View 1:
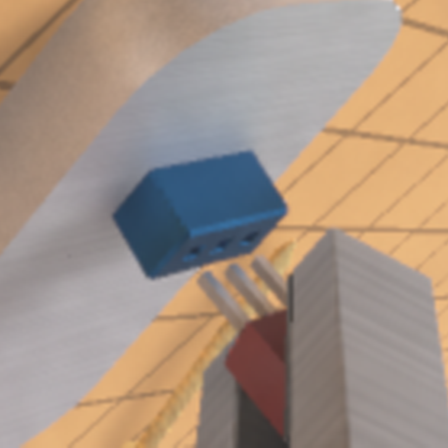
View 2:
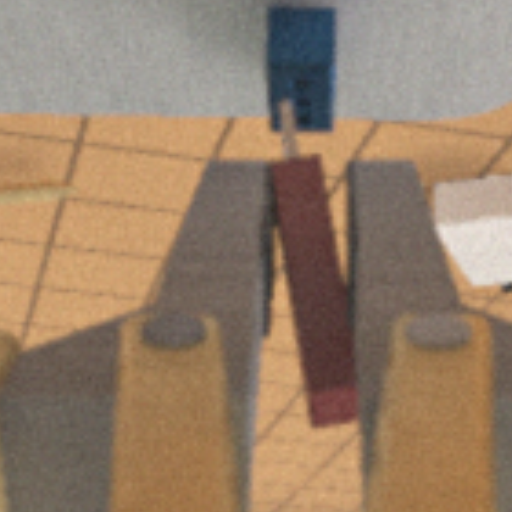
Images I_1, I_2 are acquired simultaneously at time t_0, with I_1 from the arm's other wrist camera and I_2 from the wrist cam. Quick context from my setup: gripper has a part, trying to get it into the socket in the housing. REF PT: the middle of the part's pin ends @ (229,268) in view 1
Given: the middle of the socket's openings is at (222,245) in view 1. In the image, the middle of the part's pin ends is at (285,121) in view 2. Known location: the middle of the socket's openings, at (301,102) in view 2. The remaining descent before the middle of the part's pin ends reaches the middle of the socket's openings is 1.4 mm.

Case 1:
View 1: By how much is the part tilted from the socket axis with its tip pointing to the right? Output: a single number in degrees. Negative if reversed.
-9
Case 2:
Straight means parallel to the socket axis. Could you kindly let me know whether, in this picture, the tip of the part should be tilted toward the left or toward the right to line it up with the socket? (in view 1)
The tip should be tilted toward the right.
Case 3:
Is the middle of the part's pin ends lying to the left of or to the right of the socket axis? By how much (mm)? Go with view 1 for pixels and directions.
0 mm
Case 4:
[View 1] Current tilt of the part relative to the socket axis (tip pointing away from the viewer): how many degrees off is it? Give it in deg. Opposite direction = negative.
6
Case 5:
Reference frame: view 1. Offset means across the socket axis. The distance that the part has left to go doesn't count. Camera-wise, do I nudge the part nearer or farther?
nearer
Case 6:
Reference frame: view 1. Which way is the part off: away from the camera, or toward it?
away
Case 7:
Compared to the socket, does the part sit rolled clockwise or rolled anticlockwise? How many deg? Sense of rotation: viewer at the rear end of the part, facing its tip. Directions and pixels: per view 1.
0 deg
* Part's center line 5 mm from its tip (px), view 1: (267,311)
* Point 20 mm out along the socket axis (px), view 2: (294,301)
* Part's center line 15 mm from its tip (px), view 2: (311,267)
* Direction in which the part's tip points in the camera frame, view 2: [-0.16, -0.88, 0.45]
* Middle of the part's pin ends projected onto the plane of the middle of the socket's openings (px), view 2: (286,107)
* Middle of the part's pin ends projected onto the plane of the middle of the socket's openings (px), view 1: (221,254)
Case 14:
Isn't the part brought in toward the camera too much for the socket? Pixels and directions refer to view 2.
No
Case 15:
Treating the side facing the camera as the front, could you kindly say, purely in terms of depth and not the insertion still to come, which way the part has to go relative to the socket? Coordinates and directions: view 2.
Toward the front
